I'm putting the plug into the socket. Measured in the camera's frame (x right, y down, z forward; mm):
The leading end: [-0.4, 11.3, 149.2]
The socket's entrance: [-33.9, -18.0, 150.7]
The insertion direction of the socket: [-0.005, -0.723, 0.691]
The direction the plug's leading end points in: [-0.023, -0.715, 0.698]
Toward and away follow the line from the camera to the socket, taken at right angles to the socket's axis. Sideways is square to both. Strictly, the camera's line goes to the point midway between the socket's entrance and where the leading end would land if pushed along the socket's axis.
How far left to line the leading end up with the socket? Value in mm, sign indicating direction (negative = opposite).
+35.8

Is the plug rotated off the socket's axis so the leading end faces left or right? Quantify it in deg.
Left, 0.9 degrees

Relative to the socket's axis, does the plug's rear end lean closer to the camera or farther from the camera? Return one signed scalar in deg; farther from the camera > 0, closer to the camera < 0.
-0.8

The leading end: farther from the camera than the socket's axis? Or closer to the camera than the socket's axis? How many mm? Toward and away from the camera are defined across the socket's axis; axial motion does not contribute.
Farther, 13.7 mm
